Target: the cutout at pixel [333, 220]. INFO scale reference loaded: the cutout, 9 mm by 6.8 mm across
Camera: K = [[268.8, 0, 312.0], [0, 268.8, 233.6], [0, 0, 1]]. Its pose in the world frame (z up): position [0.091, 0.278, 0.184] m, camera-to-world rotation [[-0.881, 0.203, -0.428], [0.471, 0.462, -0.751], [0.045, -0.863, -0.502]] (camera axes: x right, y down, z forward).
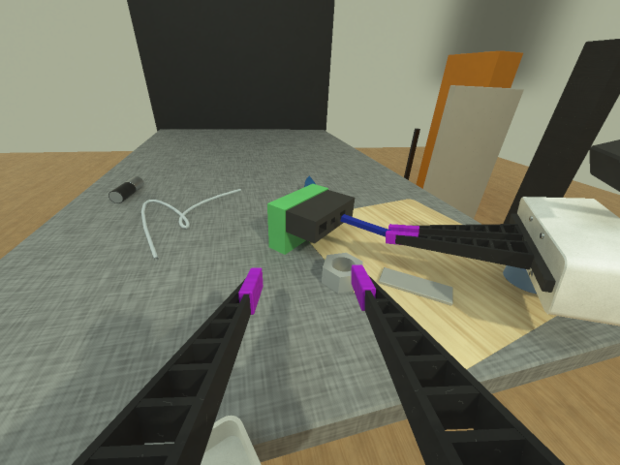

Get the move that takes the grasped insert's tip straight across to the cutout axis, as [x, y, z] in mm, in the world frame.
[0.2, 0.1, -7.5]

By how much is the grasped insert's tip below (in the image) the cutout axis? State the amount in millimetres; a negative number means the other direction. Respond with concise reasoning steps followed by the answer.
Leading end at (342, 217), cutout at (333, 220)
Gap along the axis ≈ 11.1 mm
Pushed straight in, it lands at (333, 214)
Its miss has a component of 5.9 px toward the top of the picture
Scale that way ≈ 0.88 px/mm
Offset = 5.9 / 0.88 = 6.7 mm
=> -6.7

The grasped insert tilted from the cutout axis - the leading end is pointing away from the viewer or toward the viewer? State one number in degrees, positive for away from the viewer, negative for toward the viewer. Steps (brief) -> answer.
If it were straight, the grasped insert would be seen about 66° from end-on
It's seen about 74° from end-on
Its tail end leans 74 - 66 = 8° away from the viewer, so its leading end points toward the viewer
=> -8

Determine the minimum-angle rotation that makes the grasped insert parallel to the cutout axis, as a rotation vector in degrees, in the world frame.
[4, 2, -7]

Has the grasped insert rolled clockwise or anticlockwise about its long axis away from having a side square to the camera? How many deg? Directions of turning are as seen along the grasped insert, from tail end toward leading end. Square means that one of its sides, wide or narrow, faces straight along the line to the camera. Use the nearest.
Hard to tell from this view: somewhere between 15° clockwise and 51° anticlockwise. I'd look again from closer, or from another side.

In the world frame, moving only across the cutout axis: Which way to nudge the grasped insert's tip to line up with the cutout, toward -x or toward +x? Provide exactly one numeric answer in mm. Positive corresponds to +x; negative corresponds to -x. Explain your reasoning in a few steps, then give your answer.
Move toward the bottom of the picture ≈ 6.7 mm, along [0.44, 0.22, -0.87]
Move away from the viewer ≈ 3.5 mm, along [-0.78, -0.39, -0.49]
x: 6.7 × 0.44 + 3.5 × -0.78 = 0.2 mm
=> 0.2

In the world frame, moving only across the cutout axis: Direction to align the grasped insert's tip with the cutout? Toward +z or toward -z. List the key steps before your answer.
Move toward the bottom of the picture ≈ 6.7 mm, along [0.44, 0.22, -0.87]
Move away from the viewer ≈ 3.5 mm, along [-0.78, -0.39, -0.49]
z: 6.7 × -0.87 + 3.5 × -0.49 = -7.5 mm
=> -z
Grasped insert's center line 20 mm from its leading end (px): (359, 223)
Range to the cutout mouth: 30.8 cm
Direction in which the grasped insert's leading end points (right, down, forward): [-0.87, -0.34, 0.35]
